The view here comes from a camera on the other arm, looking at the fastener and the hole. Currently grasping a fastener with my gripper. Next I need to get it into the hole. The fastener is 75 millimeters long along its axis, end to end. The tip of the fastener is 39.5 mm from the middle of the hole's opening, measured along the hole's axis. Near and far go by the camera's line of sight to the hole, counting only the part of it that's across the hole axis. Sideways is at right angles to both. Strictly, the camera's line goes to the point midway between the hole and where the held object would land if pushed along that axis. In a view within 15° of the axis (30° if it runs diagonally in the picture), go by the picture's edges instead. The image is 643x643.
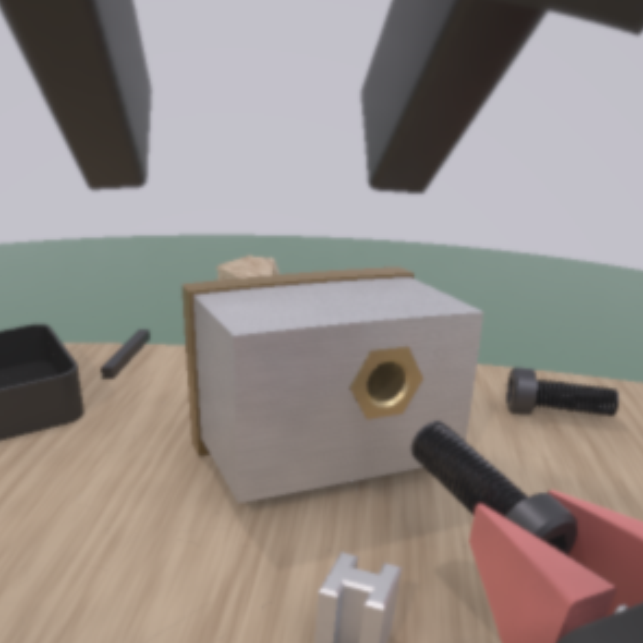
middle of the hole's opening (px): (388, 383)
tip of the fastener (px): (429, 440)
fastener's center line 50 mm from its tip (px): (505, 510)
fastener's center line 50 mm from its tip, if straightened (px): (500, 503)
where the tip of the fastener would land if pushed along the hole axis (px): (384, 402)

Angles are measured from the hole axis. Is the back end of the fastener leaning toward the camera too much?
No

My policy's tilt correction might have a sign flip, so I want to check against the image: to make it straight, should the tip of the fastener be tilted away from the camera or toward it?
The tip should be tilted away from the camera.

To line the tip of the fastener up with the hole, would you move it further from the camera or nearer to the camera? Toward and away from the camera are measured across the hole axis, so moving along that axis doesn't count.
nearer

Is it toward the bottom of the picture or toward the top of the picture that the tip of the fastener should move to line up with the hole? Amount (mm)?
up, 7.9 mm

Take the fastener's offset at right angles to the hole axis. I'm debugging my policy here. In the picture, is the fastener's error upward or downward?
Downward
